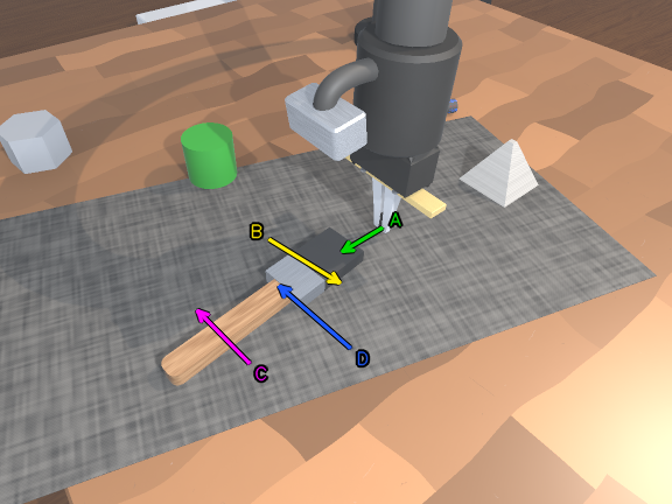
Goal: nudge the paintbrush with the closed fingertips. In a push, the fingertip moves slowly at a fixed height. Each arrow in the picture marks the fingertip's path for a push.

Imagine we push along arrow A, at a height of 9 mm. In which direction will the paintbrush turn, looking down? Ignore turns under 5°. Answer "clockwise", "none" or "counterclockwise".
none
